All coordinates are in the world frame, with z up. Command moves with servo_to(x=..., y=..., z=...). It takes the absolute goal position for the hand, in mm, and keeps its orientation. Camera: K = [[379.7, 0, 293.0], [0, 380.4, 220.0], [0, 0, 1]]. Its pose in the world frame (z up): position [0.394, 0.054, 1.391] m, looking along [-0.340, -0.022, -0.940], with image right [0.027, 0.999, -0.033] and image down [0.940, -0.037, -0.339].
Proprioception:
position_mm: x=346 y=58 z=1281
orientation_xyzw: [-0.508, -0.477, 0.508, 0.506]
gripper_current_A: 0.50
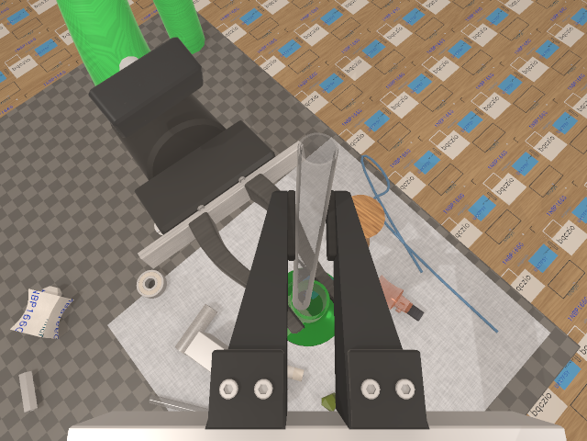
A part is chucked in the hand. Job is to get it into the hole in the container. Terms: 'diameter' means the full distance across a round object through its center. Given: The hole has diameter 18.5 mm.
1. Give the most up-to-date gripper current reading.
0.50 A

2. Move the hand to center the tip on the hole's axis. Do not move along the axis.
servo_to(x=345, y=63, z=1281)

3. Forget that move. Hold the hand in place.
servo_to(x=346, y=58, z=1281)
